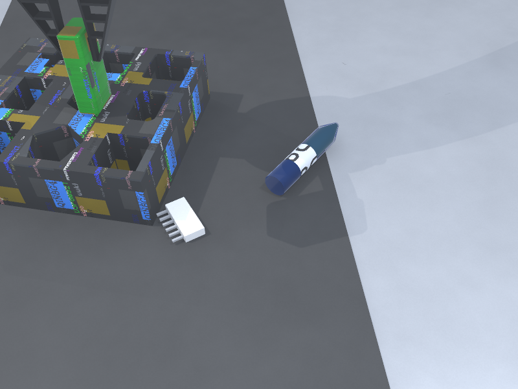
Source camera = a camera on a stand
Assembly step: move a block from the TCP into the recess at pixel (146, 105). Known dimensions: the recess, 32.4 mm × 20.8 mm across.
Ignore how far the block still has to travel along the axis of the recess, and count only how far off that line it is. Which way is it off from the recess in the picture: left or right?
Left
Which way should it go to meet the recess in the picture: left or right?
Right
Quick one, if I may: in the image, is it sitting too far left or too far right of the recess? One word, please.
left
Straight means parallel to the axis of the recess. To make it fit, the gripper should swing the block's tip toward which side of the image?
Right
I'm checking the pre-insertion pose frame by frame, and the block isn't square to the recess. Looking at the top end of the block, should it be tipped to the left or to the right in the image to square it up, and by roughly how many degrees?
To the left, about 2°
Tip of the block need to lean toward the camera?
No
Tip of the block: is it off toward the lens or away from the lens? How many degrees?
Toward the lens, 3°
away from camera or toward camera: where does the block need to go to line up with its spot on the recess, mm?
toward camera, 12.3 mm
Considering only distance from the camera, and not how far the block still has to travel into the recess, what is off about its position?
It is too far from the camera
